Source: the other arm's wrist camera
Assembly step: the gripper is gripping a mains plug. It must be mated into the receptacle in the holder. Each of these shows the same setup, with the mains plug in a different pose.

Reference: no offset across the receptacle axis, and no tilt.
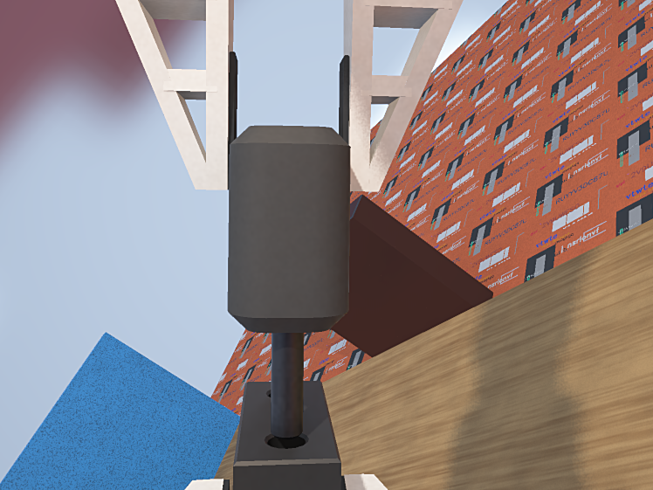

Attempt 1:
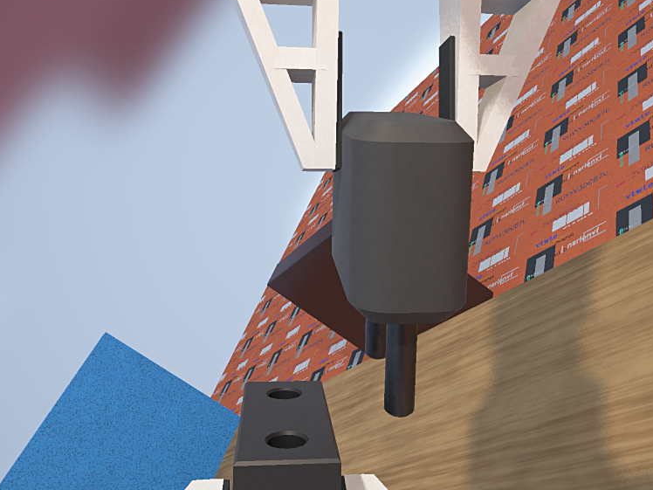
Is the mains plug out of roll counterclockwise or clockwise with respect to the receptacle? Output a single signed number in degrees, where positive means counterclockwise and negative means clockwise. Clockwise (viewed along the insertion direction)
0
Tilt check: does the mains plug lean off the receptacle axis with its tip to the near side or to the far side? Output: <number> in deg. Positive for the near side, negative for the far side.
-9
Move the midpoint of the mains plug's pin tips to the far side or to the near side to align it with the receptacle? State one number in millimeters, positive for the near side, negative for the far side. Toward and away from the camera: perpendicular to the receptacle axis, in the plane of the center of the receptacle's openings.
4.3
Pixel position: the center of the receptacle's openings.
(285, 414)
